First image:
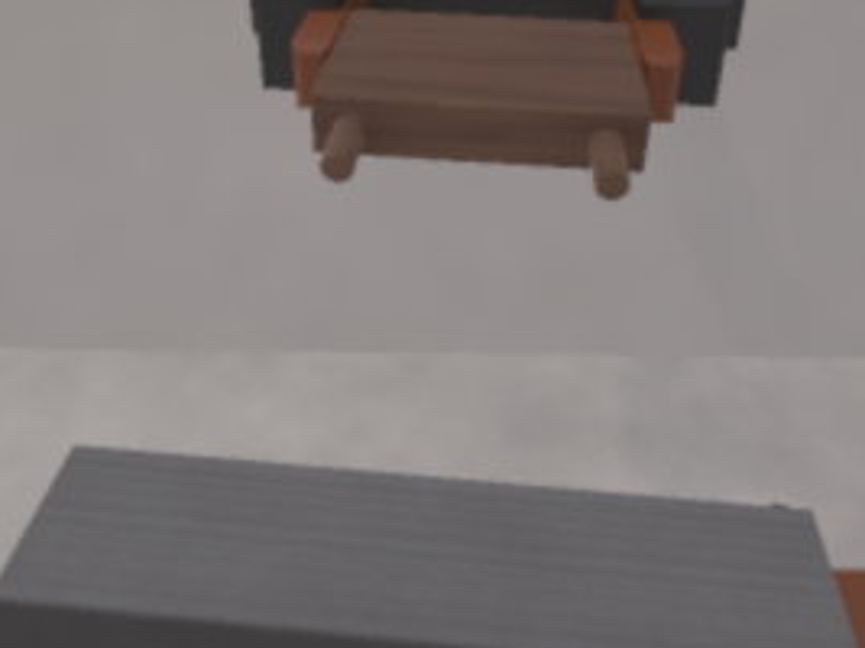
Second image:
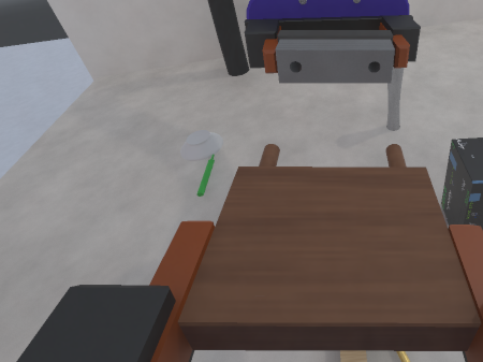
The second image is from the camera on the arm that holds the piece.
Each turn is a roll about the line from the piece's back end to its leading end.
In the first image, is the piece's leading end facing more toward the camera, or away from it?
toward
